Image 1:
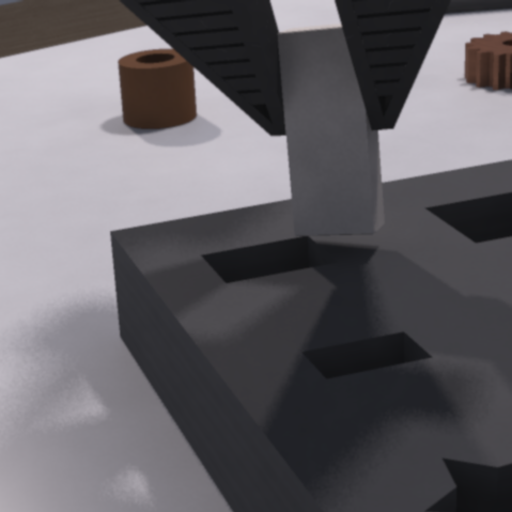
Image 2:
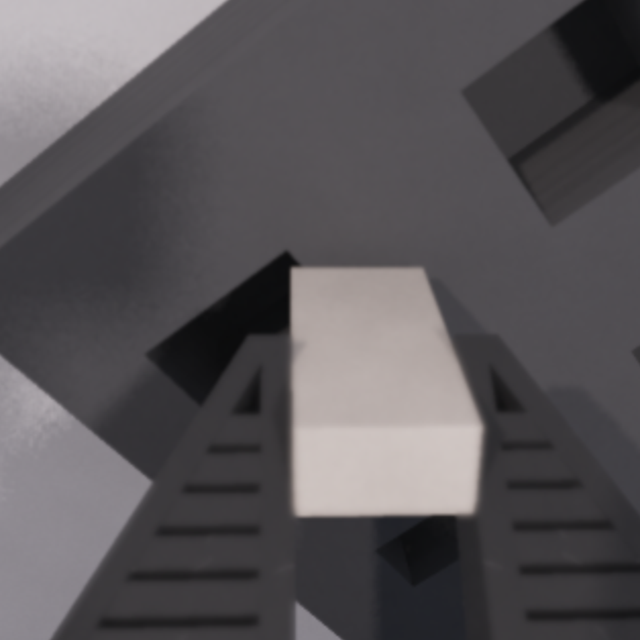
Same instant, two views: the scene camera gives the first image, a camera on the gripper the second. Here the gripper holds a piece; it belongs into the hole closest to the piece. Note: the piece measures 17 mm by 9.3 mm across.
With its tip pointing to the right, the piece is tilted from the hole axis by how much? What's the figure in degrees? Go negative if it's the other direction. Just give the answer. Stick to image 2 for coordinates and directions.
3.7

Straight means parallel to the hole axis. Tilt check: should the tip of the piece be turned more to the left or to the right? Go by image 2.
left

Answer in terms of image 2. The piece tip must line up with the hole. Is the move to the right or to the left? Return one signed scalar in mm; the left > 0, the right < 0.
15

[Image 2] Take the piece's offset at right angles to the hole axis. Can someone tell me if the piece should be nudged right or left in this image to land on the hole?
It should be nudged left.

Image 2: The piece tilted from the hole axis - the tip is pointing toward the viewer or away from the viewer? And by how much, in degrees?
9.1° away

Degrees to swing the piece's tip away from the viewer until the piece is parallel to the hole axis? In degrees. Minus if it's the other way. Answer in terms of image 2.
-9.1

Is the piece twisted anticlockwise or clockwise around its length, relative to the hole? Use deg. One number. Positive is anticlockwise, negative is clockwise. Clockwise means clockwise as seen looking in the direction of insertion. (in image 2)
-37.7

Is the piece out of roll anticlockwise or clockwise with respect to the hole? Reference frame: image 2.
clockwise

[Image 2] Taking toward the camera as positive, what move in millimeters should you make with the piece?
-6 mm

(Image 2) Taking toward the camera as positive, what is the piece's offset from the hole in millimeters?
6 mm
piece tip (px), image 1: (339, 230)
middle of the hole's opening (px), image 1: (268, 258)
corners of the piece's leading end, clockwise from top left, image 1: (294, 236), (307, 226), (384, 224), (374, 234)
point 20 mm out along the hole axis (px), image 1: (264, 169)
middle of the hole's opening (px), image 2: (253, 343)
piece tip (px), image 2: (355, 300)
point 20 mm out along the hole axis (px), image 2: (264, 432)
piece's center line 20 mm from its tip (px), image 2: (367, 366)
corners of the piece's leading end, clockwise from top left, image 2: (291, 267), (422, 267), (418, 333), (291, 333)
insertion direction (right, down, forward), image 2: [-0.13, -0.54, 0.83]
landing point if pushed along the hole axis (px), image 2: (351, 285)
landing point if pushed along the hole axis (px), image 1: (340, 248)

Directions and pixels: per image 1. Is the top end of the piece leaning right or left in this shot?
Left.

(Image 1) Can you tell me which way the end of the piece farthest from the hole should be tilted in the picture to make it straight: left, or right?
Right

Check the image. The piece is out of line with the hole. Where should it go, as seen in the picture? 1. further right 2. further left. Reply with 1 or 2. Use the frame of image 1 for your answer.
2
